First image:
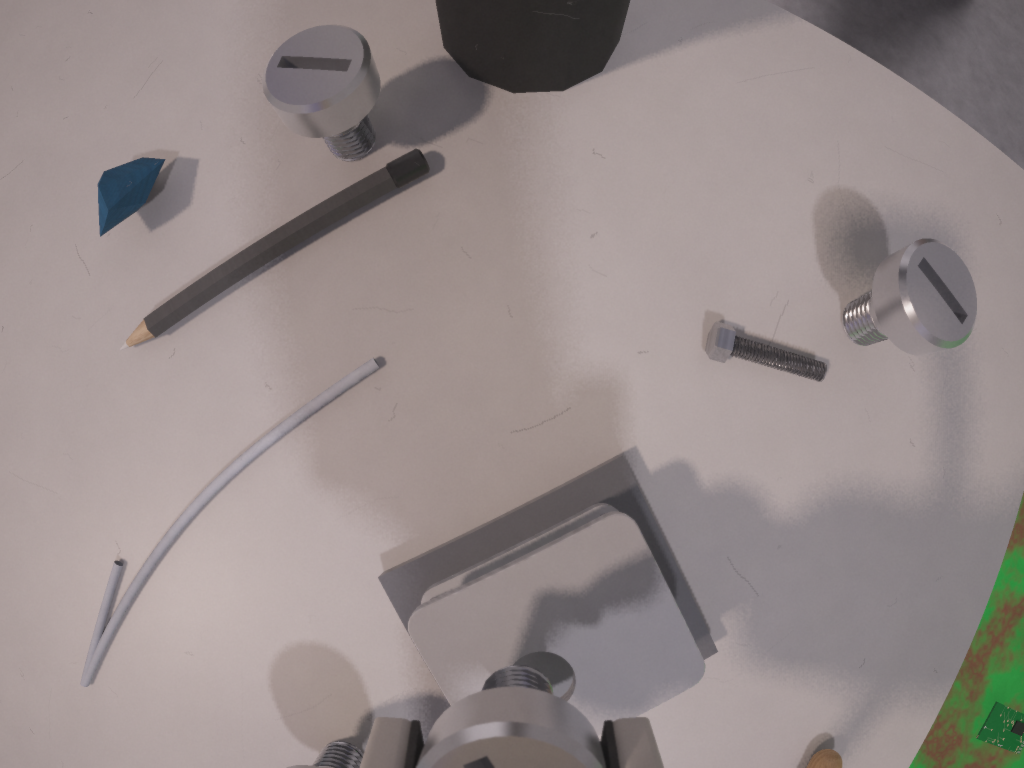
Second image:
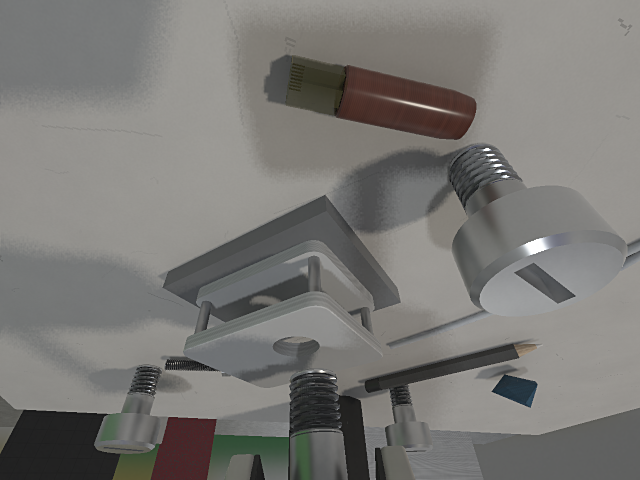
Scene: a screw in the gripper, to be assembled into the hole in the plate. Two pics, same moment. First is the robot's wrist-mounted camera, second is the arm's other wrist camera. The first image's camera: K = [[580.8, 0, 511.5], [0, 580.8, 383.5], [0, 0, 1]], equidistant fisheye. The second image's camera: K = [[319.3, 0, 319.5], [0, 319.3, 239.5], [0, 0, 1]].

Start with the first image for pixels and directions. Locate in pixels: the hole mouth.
[541, 682]
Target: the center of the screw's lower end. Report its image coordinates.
[517, 695]
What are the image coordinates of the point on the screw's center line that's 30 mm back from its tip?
[514, 748]
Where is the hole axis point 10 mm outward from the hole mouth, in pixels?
[542, 696]
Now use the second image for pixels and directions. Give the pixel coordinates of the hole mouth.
[296, 346]
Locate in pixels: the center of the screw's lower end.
[313, 376]
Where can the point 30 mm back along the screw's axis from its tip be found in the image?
[318, 465]
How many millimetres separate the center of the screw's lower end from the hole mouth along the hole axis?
12.5 mm
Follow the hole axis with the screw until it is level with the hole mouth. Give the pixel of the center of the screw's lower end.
[312, 347]
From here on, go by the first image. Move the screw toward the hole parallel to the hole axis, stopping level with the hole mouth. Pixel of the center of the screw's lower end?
[517, 678]
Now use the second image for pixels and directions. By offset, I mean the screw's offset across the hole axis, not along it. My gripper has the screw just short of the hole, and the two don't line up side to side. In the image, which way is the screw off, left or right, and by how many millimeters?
Right, 7.0 mm
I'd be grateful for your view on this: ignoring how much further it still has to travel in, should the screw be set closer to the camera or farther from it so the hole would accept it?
closer
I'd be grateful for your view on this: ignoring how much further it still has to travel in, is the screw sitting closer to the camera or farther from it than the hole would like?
farther
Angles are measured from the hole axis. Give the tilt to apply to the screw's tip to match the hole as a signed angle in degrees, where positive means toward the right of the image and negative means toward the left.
+2°
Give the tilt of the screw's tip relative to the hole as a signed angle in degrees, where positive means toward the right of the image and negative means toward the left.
-2°
